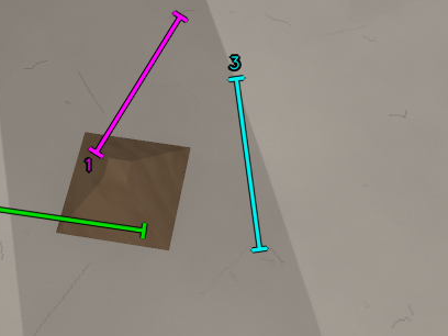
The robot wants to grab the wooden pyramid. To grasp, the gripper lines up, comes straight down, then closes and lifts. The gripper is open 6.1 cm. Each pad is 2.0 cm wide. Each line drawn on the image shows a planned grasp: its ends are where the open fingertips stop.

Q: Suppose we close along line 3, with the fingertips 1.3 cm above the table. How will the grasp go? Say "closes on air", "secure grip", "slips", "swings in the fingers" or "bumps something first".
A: closes on air
